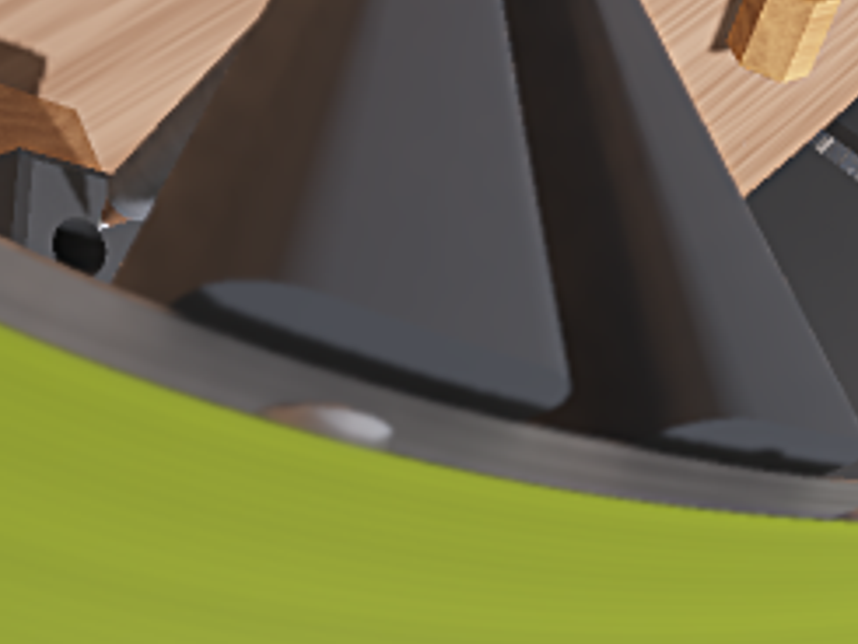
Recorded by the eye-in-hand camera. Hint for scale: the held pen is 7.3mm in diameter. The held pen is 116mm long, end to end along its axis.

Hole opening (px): (79, 248)
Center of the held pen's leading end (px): (100, 226)
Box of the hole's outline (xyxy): [52, 216, 105, 279]
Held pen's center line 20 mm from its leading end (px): (160, 165)
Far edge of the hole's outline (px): (104, 243)
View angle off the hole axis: 32°
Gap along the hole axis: 2.4 mm
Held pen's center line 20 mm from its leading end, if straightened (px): (186, 207)
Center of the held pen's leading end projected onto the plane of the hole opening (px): (91, 227)

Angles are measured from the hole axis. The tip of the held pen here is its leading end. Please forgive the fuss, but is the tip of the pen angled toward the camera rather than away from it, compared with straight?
No

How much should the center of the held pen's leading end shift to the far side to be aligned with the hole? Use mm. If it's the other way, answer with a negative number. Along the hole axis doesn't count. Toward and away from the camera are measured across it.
-2.8

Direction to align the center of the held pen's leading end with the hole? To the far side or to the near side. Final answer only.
Near side

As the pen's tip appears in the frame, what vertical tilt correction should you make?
Tip tilted up

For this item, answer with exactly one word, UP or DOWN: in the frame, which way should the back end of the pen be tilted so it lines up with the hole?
DOWN
